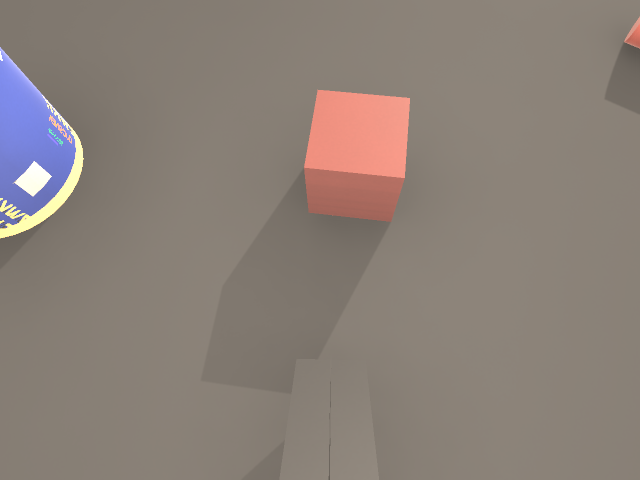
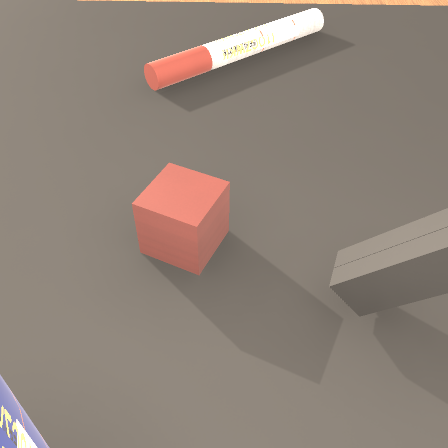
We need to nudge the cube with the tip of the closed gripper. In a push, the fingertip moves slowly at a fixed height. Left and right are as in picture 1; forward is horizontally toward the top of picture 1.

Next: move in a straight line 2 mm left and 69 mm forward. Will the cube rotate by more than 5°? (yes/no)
yes

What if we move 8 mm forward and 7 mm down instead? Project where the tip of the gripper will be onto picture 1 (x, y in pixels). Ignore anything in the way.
(330, 359)

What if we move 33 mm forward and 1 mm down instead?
(329, 270)

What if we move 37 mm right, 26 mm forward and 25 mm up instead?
(488, 262)

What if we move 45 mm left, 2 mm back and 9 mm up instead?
(150, 392)

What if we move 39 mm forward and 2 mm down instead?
(329, 251)
